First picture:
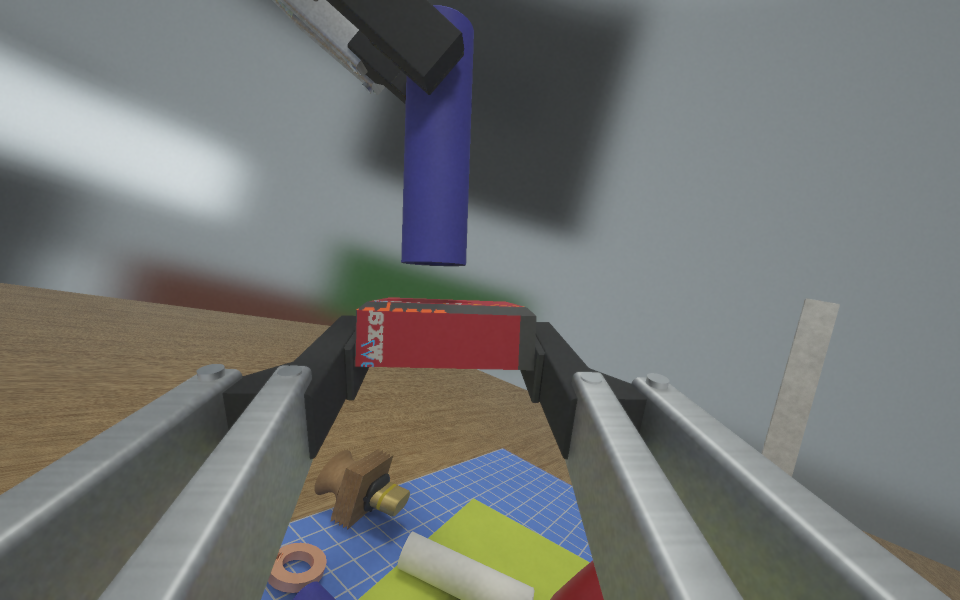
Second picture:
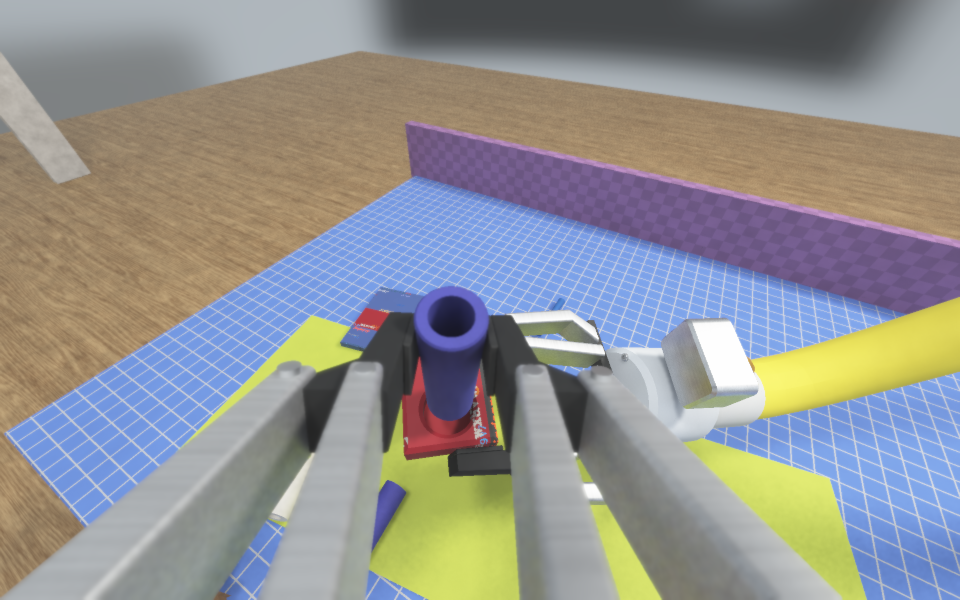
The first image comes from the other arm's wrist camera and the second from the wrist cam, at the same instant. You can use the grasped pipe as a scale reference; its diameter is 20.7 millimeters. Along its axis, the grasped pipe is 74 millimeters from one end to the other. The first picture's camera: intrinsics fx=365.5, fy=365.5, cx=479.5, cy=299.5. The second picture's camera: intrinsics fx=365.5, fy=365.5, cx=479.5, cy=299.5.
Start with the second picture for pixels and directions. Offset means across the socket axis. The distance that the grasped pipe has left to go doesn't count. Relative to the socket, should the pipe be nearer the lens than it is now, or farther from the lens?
Nearer
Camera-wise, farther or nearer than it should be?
Farther
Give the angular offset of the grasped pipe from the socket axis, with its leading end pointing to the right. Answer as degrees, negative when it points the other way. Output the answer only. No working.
0
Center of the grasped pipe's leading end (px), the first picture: [434, 264]
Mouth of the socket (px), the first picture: [429, 301]
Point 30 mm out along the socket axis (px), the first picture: [432, 207]
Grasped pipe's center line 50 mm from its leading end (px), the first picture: [438, 106]
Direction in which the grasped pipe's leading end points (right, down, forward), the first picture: [-0.03, 1.00, 0.03]
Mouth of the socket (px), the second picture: [448, 407]
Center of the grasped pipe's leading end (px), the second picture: [449, 397]
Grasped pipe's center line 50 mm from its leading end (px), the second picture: [450, 351]
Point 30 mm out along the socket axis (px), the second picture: [448, 386]
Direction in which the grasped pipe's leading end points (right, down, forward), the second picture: [-0.08, 0.53, 0.85]
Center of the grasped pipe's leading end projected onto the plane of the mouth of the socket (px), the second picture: [449, 405]
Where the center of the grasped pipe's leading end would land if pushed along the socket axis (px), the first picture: [432, 301]
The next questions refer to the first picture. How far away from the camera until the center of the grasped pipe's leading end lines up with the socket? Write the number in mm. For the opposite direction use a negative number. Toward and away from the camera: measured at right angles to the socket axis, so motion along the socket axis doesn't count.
0.8
